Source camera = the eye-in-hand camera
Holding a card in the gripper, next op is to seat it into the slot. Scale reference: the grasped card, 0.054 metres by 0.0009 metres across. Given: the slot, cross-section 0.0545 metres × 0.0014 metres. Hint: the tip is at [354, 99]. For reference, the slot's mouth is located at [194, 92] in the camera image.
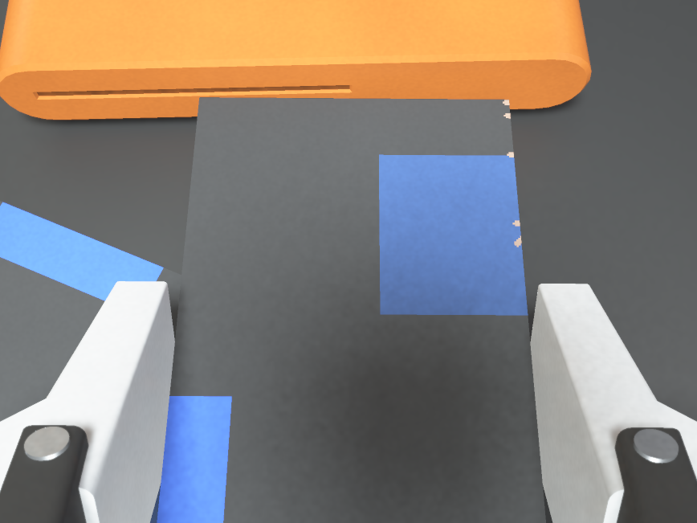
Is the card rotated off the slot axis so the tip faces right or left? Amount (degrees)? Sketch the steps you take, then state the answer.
Tip at [354, 99]
50 mm back along its center line: [352, 379]
If it were straight, that would be at [364, 379]
The difference has a component of 12.0 px left
At about 6.64 px/mm, that's 12.0 / 6.64 = 1.8 mm
Its rear end leans asin(1.8 / 50) = 2° that way, so its tip points right
Answer: 2 degrees right
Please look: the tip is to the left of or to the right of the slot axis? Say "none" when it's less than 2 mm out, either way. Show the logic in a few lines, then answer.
Tip at [354, 99], slot at [194, 92]
Gap along the axis ≈ 2.1 mm
Pushed straight in, it lands at [353, 88]
Its miss has a component of 159.7 px right
Scale that way ≈ 5.73 px/mm
Offset = 159.7 / 5.73 = 27.9 mm
Answer: right
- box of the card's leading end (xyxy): [207, 96, 500, 101]
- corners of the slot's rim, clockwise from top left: [41, 93], [344, 86], [344, 91], [43, 98]
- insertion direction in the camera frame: [-0.03, -0.91, 0.41]
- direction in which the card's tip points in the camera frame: [0.00, -0.91, 0.42]
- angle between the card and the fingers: 35 degrees
